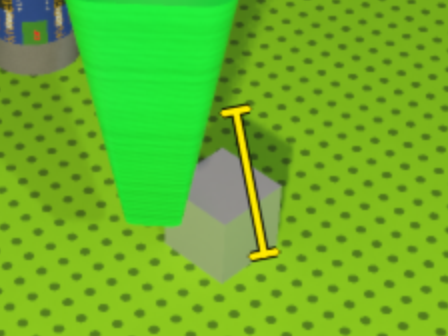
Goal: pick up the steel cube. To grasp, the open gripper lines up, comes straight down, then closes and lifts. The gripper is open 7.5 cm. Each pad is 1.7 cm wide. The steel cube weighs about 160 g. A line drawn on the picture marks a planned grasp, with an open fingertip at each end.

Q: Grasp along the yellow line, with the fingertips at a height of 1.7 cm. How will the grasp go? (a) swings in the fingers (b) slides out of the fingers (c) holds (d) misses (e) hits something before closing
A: b
